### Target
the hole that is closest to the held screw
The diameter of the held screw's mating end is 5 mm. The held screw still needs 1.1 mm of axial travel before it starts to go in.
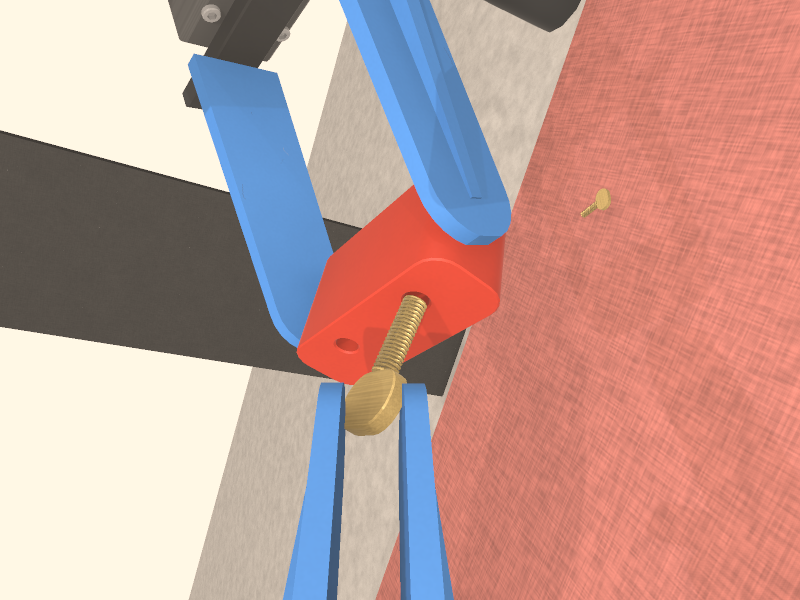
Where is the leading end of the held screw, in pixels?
(415, 301)
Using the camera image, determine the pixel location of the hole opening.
(416, 301)
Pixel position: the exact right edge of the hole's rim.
(429, 304)
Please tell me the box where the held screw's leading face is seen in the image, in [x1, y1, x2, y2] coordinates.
[403, 294, 427, 309]
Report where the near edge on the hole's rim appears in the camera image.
(417, 293)
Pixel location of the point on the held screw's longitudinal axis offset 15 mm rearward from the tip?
(386, 368)
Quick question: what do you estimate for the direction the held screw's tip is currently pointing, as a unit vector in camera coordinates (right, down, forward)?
[0.37, -0.81, 0.45]
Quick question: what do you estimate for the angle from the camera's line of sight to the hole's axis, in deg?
52
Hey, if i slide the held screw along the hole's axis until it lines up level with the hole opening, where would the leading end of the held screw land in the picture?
(416, 297)
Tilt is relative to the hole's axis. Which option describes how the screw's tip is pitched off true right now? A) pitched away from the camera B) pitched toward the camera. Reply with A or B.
B
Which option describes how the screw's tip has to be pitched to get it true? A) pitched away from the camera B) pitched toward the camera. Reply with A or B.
A
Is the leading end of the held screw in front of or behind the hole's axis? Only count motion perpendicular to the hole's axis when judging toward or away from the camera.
In front
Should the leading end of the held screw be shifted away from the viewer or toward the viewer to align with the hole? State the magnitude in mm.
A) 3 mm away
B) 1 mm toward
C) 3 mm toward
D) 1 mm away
D
